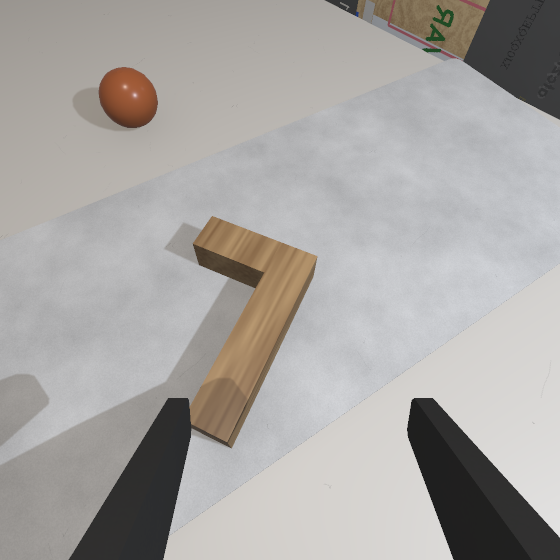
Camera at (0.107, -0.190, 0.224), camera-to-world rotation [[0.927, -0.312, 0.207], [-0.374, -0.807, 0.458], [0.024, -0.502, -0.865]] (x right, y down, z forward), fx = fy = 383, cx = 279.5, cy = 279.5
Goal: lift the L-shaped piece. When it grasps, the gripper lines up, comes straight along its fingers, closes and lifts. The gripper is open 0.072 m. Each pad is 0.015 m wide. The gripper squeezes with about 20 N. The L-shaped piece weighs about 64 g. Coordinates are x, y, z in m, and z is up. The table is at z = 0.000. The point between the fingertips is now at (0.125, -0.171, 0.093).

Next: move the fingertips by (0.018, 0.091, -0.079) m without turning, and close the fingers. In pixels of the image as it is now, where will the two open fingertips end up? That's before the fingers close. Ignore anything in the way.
(202, 287) and (317, 288)

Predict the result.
It's held firmly, and lifts cleanly.
